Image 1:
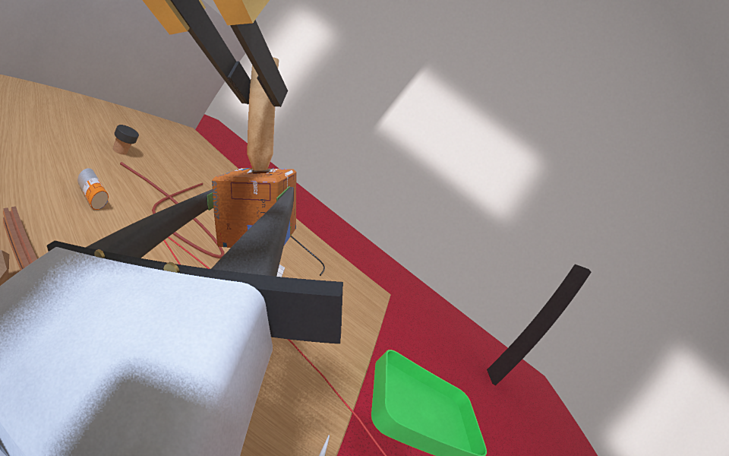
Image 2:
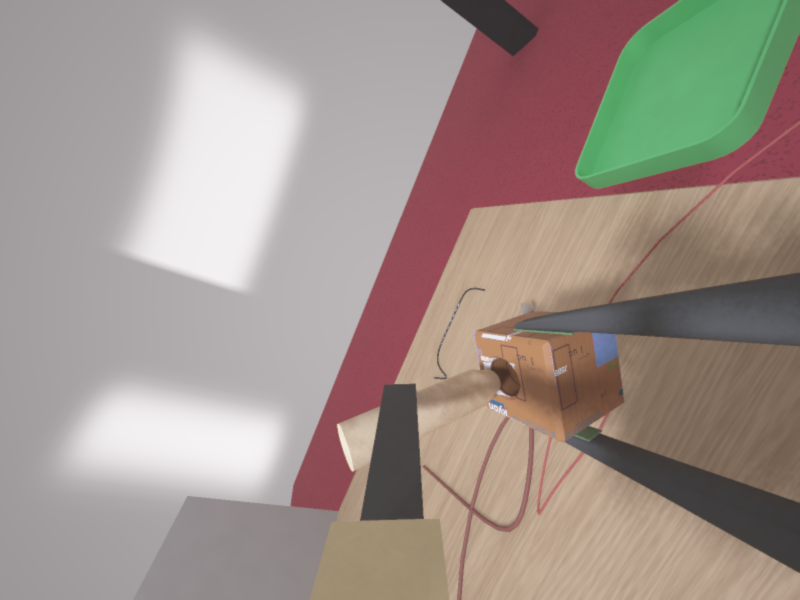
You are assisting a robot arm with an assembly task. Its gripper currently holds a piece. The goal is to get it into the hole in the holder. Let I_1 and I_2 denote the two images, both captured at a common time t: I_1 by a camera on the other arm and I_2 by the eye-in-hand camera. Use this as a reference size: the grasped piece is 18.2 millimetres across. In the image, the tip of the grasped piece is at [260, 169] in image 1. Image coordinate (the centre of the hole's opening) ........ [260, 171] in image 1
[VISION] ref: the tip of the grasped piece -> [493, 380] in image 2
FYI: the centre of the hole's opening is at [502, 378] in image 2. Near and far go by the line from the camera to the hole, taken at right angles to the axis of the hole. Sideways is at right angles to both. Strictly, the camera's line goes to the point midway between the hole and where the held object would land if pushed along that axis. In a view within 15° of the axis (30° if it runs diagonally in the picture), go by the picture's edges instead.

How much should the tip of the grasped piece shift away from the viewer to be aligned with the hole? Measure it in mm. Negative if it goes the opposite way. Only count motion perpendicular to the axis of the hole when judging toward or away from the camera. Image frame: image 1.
-7
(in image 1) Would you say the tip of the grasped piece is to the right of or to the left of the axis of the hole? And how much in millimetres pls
0 mm
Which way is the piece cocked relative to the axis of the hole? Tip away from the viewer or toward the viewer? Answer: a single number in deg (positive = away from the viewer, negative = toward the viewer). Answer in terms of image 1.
0
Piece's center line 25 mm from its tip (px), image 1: [260, 133]
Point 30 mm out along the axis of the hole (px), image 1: [261, 125]
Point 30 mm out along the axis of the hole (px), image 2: [451, 401]
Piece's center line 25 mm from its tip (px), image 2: [452, 398]
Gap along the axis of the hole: 0 mm
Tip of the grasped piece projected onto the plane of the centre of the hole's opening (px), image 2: [493, 379]
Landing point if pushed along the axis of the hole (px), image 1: [260, 169]
